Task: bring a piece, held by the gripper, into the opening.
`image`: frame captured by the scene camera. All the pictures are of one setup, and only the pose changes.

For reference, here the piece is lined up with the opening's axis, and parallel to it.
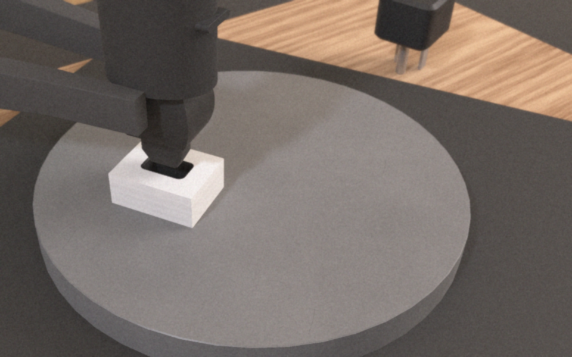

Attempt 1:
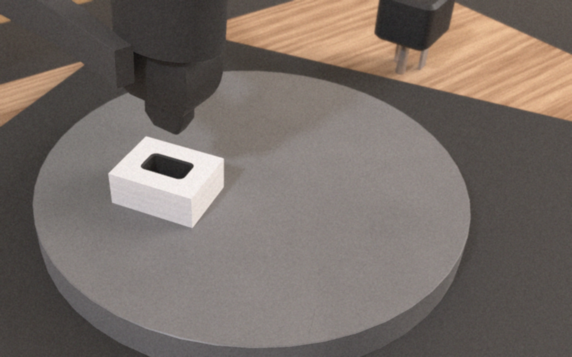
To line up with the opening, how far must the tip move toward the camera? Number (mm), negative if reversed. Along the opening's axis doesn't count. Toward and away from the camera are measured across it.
1
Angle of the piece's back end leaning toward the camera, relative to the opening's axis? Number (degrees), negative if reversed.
2
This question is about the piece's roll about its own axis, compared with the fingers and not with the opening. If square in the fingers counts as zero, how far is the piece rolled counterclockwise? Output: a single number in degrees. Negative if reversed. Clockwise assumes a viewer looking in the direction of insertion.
17
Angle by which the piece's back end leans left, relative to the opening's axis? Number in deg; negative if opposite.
-2

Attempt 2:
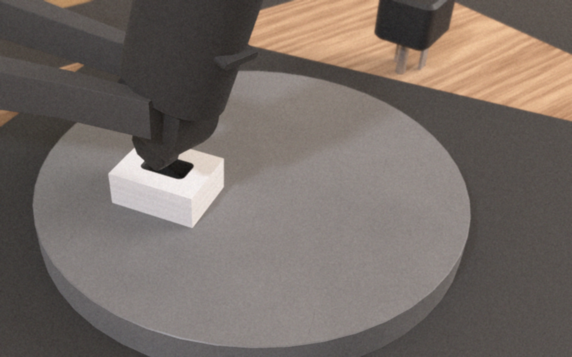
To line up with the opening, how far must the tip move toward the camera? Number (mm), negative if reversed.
-4
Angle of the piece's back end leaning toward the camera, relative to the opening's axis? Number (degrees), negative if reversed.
9
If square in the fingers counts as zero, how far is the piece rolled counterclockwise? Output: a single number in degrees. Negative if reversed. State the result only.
-17
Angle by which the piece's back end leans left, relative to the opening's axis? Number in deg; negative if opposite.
-14

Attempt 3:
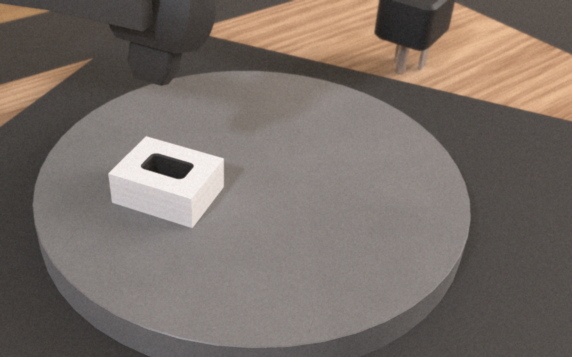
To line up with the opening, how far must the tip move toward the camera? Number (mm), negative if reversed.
2
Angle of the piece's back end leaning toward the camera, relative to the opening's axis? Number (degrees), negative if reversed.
-18
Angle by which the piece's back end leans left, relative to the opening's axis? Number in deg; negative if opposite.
-12

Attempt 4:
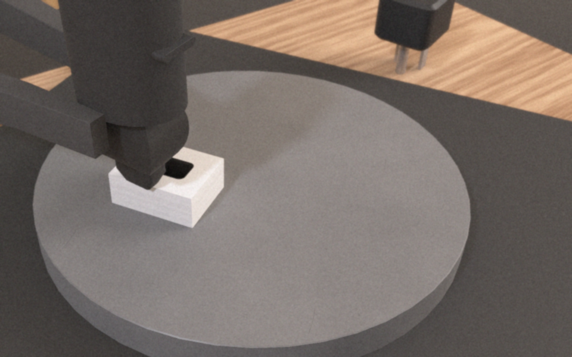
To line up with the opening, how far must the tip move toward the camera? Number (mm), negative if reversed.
-7
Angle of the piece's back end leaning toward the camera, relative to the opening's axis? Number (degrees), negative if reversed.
2
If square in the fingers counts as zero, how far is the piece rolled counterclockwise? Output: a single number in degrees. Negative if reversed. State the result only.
0
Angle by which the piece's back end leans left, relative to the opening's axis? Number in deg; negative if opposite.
1

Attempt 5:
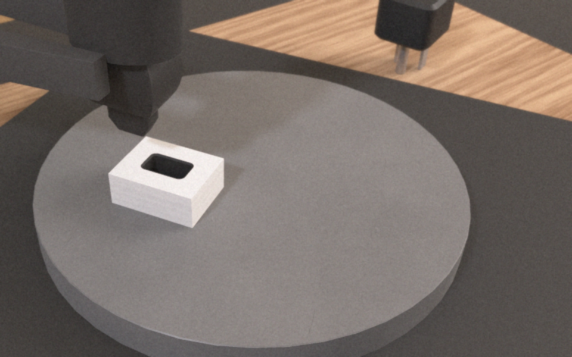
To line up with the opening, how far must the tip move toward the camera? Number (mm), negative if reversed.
4
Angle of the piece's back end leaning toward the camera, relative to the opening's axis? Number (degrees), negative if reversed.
2
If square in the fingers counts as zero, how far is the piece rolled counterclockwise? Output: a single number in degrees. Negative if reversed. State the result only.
0
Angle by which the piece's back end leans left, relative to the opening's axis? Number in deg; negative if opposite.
0

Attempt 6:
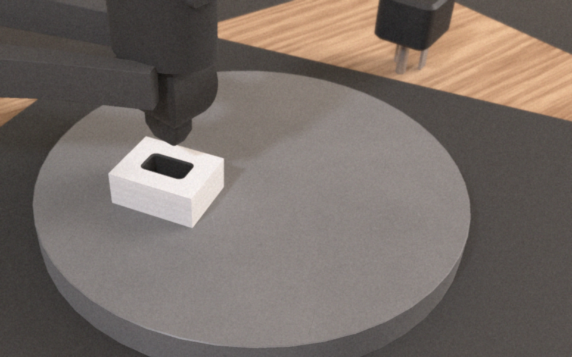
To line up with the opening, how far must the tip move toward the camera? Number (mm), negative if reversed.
2
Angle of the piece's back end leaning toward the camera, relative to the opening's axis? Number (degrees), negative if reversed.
0
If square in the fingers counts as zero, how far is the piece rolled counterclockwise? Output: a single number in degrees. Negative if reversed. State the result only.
-27
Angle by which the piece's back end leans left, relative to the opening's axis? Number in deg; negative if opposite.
0

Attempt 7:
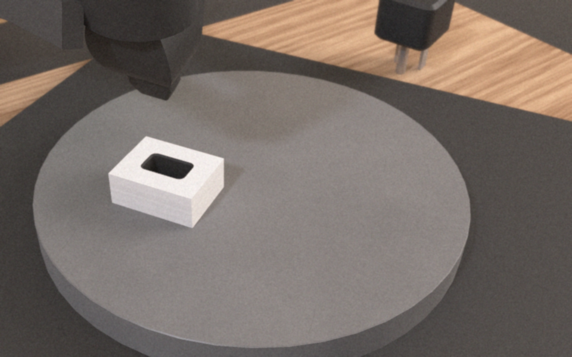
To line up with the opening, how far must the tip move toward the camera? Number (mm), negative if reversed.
1
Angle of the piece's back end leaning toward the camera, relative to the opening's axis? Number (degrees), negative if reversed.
14
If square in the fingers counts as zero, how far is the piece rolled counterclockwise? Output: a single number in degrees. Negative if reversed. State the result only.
31
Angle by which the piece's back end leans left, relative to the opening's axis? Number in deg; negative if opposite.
7
